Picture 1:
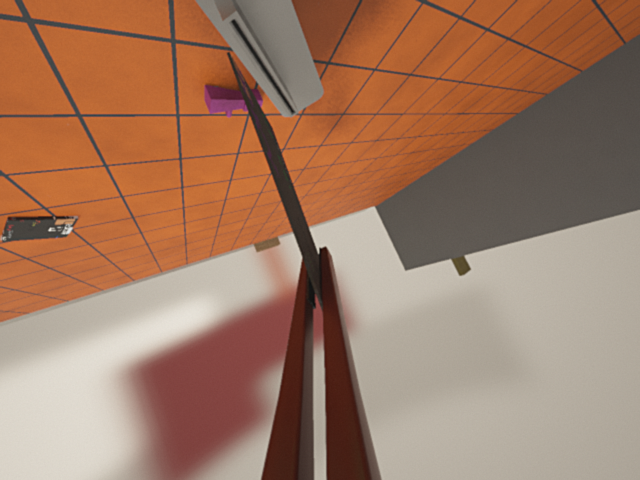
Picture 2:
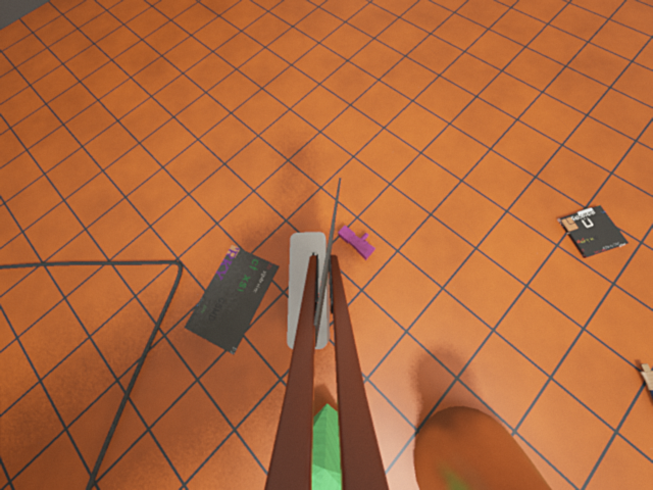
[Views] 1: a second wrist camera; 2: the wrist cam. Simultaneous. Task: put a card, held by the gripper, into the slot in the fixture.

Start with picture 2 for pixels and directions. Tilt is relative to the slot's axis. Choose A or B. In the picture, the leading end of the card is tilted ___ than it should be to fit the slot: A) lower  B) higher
A

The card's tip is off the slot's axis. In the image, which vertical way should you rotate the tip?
Up

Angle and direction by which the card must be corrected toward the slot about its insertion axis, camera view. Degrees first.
10° counterclockwise

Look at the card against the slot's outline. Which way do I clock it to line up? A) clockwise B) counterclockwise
B

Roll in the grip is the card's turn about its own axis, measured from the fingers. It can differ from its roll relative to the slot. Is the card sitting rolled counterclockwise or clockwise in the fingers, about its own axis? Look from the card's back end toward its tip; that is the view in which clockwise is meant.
clockwise

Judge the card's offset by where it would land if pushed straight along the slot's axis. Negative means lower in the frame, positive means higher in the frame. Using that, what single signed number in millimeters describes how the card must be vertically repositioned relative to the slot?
+9 mm

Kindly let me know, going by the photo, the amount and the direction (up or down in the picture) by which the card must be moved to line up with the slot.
Up, 9 mm
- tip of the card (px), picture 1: [256, 100]
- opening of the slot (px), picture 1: [271, 79]
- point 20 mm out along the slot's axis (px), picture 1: [289, 119]
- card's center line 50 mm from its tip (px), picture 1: [300, 221]
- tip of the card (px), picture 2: [322, 302]
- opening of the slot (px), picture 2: [313, 290]
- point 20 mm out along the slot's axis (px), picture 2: [309, 286]
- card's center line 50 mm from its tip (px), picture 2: [325, 276]
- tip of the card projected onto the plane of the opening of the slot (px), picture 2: [324, 303]
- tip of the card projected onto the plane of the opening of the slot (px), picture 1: [244, 75]
